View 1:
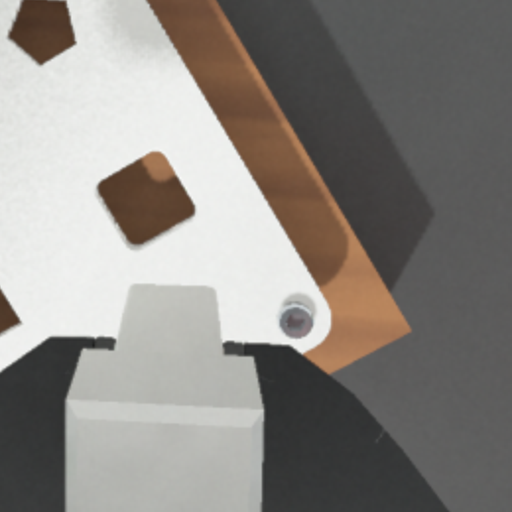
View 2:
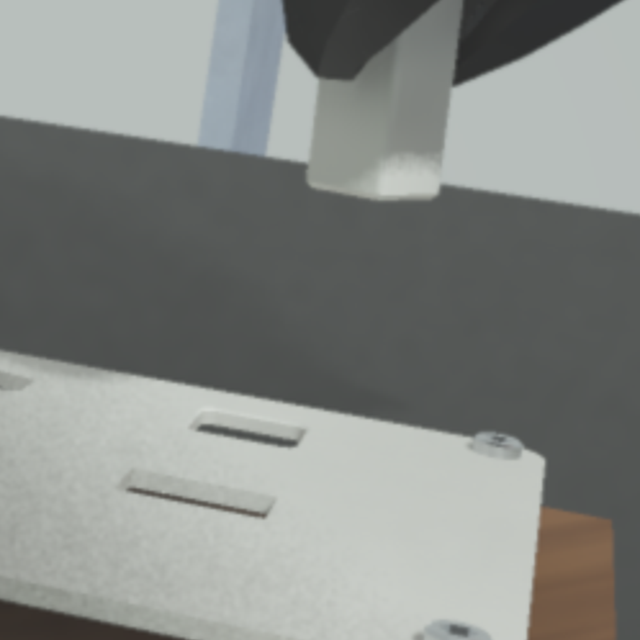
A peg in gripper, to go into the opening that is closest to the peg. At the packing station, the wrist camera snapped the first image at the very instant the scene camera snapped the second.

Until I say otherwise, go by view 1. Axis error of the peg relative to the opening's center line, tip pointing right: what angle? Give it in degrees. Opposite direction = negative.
1
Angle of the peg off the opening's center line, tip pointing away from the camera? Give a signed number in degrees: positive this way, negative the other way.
2
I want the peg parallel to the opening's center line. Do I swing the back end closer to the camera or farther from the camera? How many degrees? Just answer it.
2° farther
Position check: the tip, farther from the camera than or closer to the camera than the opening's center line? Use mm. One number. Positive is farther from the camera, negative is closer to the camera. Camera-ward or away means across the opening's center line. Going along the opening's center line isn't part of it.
8.4
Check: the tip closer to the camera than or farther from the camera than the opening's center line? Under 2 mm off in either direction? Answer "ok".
Farther
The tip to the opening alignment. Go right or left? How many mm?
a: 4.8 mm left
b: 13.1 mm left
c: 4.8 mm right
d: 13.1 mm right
a
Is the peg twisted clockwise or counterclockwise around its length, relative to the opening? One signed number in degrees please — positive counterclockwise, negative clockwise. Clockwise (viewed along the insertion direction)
-31
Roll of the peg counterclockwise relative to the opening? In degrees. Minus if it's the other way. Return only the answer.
-31
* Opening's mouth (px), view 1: (145,200)
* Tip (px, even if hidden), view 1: (171,326)
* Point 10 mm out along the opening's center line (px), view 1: (143,216)
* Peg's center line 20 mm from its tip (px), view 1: (168,396)
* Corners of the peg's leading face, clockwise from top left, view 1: (133,286), (211,289), (210,366), (132,362)
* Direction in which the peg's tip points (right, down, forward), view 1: [0.10, -0.08, 0.99]
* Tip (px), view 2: (371,193)
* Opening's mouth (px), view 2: (247,427)
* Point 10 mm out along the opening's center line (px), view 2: (260,341)
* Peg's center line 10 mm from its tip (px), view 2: (382,102)
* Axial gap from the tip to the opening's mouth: 28.7 mm
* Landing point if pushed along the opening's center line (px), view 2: (330,444)
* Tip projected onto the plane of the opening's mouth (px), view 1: (172,255)
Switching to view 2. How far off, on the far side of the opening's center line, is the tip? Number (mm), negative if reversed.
-1.9
